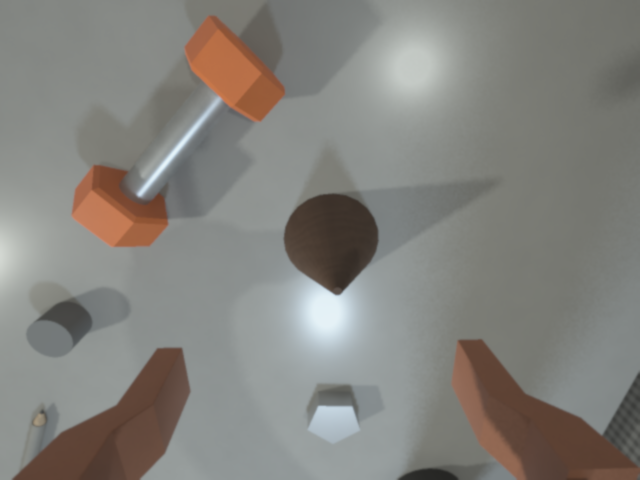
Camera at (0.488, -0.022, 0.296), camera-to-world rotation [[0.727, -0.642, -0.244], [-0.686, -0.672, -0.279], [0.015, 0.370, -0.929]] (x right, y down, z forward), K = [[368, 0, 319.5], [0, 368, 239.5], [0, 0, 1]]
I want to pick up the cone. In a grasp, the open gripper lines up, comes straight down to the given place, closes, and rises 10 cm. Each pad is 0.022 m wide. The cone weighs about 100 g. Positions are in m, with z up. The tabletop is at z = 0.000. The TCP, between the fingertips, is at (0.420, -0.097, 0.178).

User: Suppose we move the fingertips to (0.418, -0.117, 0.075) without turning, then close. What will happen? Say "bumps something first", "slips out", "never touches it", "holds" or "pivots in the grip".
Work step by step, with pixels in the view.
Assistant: Open fingertips: (257, 282) and (415, 278)
Their height above the table: 0.075 m
Way in: clear.
The fingers overlap it by 0.015 m from their tips.
Width at the pads: 0.017 m
Once gripped, the pads press on it about 25° from head-on.
Weight: about 100 g
Center of mass: (332, 250), 0.000 m horizontally from the middle of where it's gripped
The pads can hold that.
Answer: holds

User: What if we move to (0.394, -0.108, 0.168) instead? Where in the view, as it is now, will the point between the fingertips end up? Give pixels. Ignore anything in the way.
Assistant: (294, 398)

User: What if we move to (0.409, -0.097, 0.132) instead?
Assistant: (304, 317)

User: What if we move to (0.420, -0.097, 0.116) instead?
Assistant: (318, 290)

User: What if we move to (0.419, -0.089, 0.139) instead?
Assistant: (307, 304)
